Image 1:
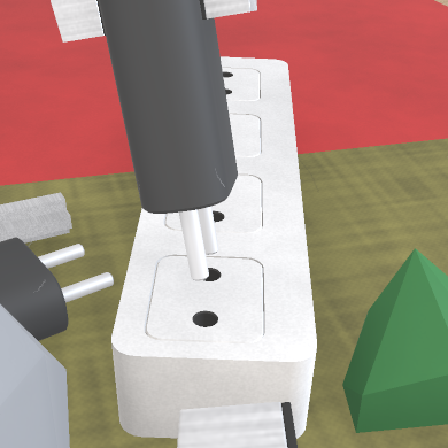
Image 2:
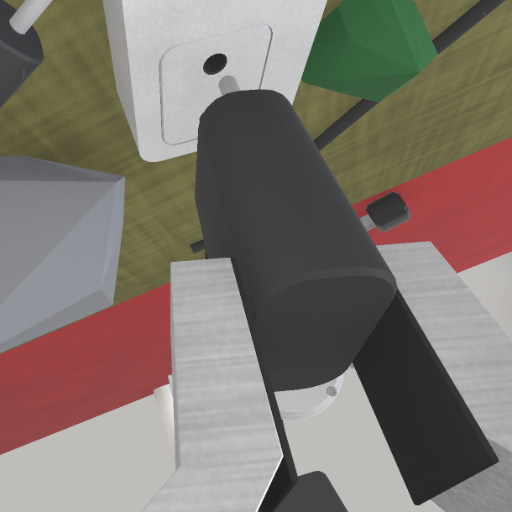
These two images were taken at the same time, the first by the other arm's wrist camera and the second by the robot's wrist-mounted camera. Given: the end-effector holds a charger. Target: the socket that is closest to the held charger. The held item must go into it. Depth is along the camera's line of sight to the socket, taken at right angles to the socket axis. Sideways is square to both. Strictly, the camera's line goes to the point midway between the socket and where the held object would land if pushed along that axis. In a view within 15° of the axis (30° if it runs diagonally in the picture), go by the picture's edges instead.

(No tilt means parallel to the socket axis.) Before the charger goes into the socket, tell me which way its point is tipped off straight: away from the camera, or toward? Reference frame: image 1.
Toward
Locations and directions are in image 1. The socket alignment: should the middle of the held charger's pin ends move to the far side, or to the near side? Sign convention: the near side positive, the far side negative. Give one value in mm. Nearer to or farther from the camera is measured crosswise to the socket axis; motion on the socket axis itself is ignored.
+0.4
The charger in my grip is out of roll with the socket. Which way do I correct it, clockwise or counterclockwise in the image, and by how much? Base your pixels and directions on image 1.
Counterclockwise, by 4°.
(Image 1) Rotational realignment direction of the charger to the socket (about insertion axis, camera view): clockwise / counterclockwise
counterclockwise
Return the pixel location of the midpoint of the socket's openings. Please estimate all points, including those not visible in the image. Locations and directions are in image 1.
(207, 295)
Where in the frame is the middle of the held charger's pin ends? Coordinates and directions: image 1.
(206, 264)
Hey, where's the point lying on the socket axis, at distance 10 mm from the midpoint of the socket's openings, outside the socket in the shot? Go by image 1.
(207, 263)
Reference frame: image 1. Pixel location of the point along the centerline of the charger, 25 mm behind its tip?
(188, 164)
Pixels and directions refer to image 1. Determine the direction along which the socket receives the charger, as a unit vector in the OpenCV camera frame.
[-0.04, 0.77, 0.64]
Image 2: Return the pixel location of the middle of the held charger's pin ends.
(223, 116)
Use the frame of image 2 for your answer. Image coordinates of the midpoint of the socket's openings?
(212, 92)
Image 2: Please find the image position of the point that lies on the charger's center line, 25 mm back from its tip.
(246, 177)
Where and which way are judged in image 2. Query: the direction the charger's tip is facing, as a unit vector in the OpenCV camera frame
[-0.08, -0.71, 0.70]
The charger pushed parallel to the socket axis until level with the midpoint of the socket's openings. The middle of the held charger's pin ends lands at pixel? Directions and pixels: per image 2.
(210, 91)
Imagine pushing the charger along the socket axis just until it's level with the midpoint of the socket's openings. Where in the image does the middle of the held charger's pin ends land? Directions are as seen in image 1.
(205, 294)
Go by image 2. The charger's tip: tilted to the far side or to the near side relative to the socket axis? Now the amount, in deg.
19 degrees to the far side
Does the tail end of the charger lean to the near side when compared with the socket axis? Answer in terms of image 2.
Yes
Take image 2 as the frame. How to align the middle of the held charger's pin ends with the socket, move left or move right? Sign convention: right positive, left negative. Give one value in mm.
+0.2
